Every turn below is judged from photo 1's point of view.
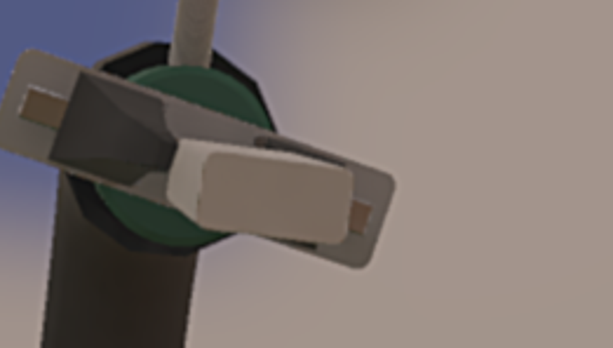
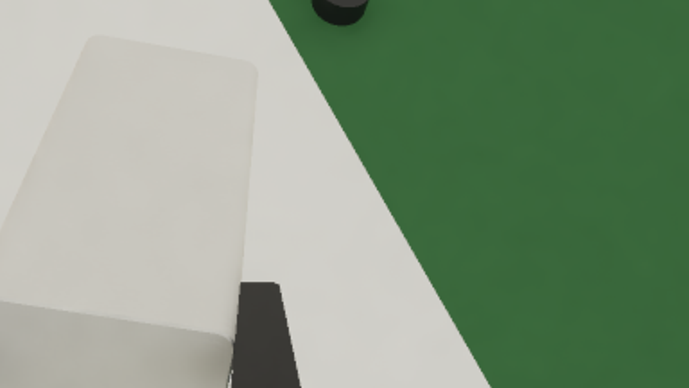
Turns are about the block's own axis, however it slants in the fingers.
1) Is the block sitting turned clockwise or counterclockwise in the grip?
counterclockwise
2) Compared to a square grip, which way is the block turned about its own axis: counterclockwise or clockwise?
counterclockwise
